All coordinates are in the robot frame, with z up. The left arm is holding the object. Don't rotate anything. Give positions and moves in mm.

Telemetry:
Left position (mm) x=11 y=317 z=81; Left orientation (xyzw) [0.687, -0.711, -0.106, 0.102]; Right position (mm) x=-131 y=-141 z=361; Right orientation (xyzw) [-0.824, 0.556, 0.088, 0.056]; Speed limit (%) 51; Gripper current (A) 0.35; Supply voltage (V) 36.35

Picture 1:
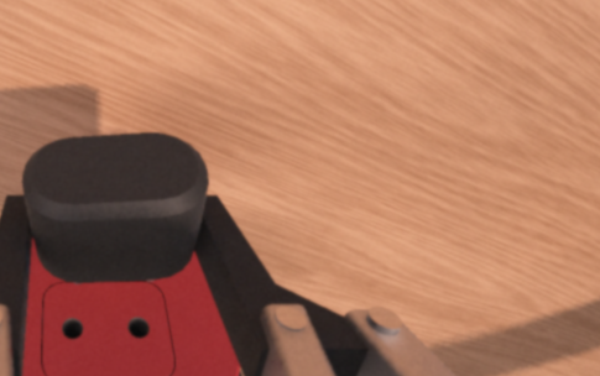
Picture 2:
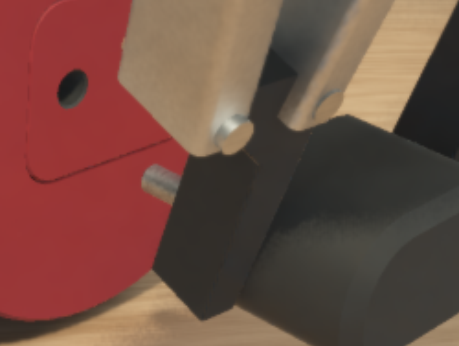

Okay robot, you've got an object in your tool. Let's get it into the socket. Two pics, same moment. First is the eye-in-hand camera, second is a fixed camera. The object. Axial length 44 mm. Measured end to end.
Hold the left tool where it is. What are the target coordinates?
x=11 y=317 z=81
